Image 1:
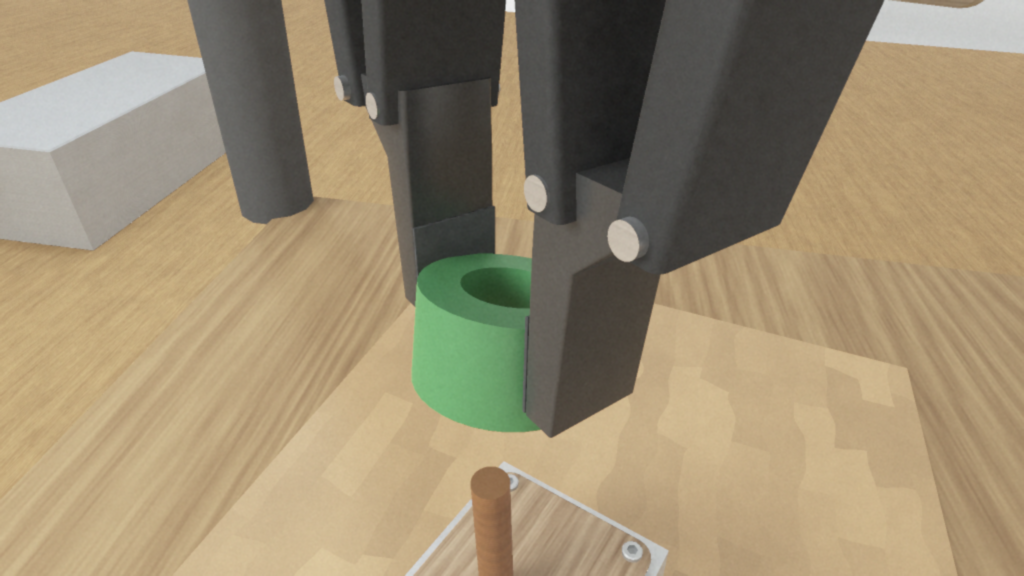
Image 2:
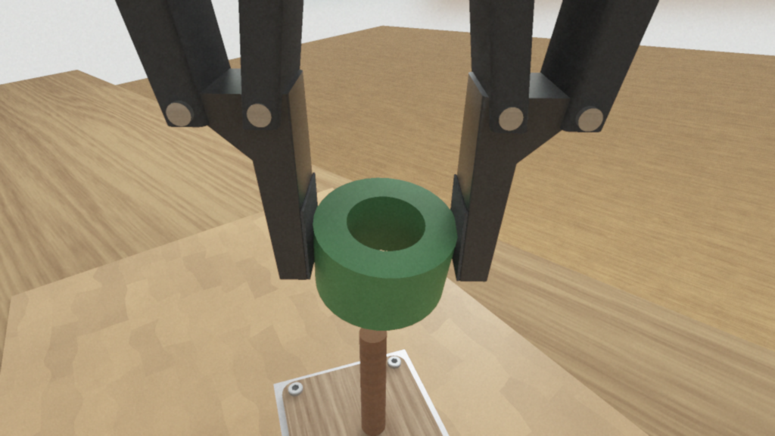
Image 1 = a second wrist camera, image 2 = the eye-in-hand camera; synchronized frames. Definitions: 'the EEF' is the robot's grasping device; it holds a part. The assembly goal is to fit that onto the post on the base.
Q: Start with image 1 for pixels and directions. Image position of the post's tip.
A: (490, 482)
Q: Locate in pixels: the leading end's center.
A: (499, 379)
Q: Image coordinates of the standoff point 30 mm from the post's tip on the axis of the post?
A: (484, 382)
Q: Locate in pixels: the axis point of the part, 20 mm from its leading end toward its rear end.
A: (511, 289)
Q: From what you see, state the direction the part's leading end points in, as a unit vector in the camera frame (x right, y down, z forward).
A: [-0.12, 0.92, 0.38]
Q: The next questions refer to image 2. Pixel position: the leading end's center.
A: (380, 275)
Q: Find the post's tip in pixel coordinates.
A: (373, 332)
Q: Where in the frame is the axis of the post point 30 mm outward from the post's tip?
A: (372, 254)
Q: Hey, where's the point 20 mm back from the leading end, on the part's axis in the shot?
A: (385, 224)
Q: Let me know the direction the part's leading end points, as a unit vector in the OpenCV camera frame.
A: [-0.09, 0.73, 0.68]
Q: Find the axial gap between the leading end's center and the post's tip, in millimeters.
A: 26.4 mm
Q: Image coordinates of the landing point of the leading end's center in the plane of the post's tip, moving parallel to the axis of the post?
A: (379, 344)
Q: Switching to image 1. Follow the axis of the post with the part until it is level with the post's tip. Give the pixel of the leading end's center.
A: (503, 465)
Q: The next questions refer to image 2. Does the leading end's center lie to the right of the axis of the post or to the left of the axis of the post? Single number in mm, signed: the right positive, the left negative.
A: 2.1
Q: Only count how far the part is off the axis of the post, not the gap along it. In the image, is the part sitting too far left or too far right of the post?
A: Right
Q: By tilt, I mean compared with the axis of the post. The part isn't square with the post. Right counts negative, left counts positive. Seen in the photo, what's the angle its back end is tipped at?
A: -4°
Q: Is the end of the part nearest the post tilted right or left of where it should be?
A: left
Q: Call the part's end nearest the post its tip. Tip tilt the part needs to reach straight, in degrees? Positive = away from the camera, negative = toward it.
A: -13°
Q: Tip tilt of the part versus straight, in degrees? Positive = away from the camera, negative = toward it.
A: +13°
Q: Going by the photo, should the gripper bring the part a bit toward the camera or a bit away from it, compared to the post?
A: A bit away from the camera, 5.1 mm.
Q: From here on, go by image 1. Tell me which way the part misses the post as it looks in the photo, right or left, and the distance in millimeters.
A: Right, 3.1 millimeters
